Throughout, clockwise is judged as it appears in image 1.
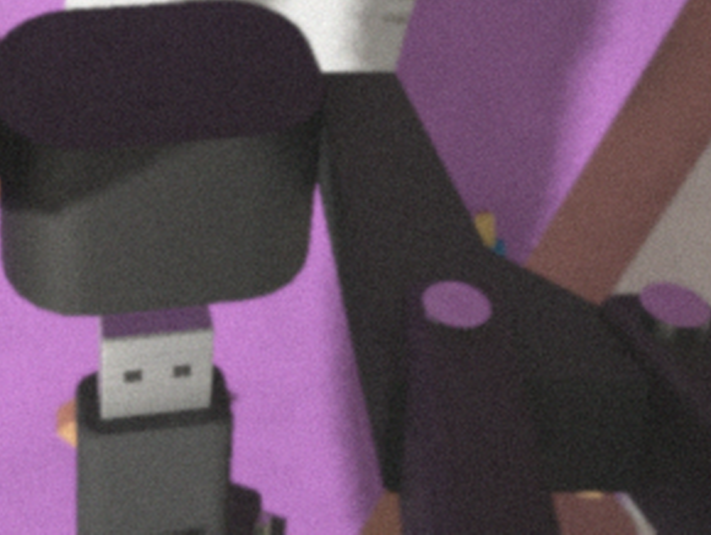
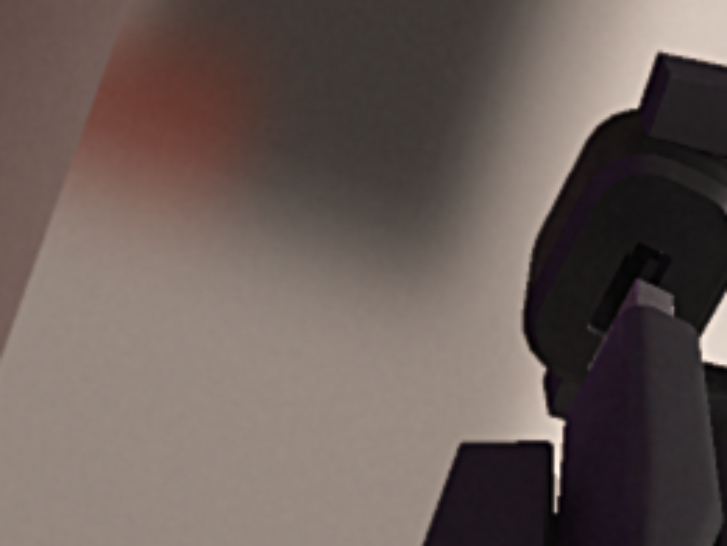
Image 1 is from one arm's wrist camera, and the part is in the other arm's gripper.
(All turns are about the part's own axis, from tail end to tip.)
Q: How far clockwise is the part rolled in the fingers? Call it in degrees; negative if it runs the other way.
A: -27
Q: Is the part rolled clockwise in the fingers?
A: no
